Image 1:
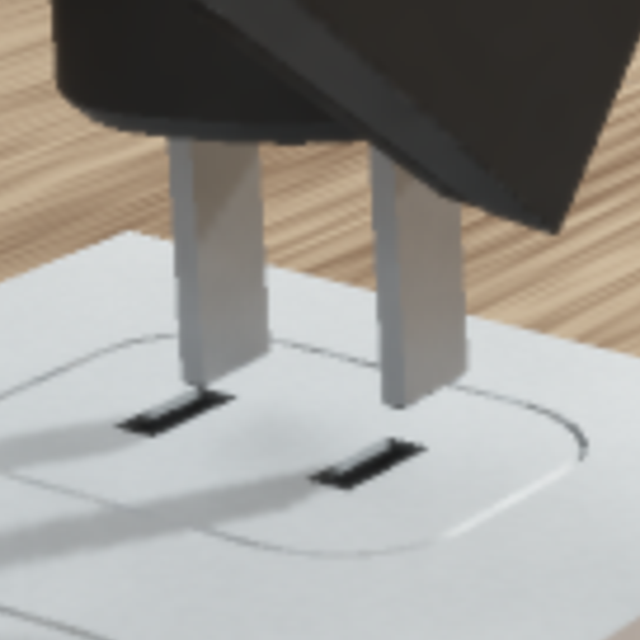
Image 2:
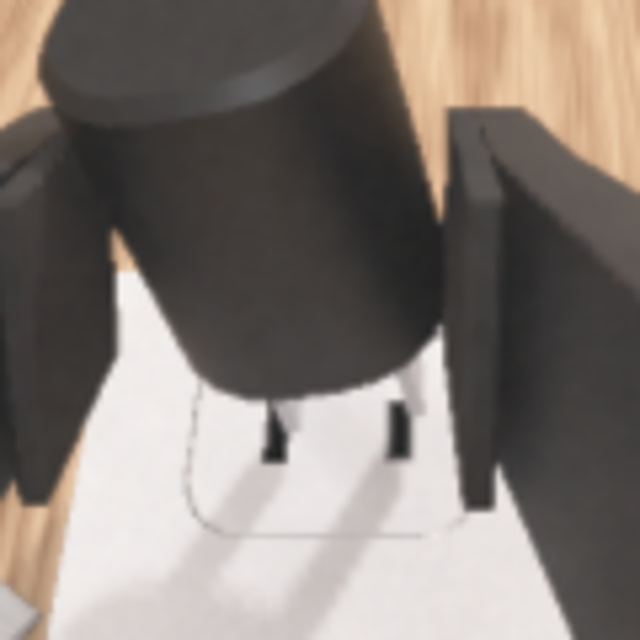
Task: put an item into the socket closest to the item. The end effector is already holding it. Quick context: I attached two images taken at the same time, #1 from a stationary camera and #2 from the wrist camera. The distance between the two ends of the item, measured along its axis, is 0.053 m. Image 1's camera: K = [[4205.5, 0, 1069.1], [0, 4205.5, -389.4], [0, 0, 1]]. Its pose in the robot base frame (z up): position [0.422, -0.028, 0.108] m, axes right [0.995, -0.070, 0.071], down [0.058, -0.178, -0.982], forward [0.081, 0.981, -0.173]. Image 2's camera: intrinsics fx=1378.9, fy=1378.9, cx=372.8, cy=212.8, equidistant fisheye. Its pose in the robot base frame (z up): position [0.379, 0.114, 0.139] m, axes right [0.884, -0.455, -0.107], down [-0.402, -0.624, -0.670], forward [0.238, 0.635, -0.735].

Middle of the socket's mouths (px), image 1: (271, 437)
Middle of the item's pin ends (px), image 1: (325, 383)
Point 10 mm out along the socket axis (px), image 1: (278, 260)
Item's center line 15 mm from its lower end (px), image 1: (310, 111)
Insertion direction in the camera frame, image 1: [-0.07, 0.98, 0.17]
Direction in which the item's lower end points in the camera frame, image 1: [0.03, 0.99, 0.12]
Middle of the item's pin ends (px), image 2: (356, 401)
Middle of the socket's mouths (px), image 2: (338, 432)
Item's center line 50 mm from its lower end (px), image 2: (204, 24)
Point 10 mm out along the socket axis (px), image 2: (325, 375)
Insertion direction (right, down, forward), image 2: [0.11, 0.67, 0.73]
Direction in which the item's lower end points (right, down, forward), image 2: [0.22, 0.67, 0.71]
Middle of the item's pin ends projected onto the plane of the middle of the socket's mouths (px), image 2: (360, 418)
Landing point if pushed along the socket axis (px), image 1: (323, 437)

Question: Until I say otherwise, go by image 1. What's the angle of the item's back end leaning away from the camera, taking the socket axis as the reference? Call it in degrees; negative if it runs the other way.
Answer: 4

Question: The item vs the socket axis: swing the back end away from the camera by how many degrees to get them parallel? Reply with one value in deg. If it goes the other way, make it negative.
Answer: -4

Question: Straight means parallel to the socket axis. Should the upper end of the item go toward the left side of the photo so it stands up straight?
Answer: No

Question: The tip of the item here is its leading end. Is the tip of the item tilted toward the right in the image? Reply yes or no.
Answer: yes

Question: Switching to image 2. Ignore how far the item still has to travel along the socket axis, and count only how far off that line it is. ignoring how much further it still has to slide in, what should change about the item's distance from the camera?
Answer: make it closer

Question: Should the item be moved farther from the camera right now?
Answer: No
